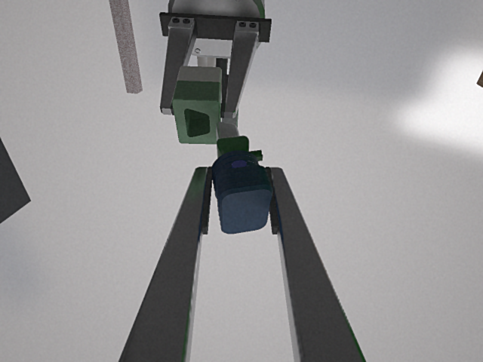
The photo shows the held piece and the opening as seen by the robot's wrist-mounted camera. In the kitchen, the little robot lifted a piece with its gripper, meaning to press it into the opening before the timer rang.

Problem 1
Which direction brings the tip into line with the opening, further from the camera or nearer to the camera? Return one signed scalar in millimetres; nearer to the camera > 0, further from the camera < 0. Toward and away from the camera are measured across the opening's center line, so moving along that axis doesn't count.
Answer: 3

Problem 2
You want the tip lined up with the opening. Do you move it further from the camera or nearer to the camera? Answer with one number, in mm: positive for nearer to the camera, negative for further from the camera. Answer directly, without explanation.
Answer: 3

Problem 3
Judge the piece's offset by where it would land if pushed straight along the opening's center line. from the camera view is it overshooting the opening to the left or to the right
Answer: to the right

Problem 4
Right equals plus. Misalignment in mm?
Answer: 16 mm

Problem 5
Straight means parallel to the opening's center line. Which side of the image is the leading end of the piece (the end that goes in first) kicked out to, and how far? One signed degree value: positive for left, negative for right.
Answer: 10.3°

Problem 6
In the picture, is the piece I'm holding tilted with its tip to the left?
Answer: Yes
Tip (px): (226, 131)
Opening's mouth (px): (197, 123)
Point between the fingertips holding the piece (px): (239, 170)
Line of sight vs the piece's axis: 41.9°
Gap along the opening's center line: 1 mm
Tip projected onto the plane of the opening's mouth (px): (226, 130)
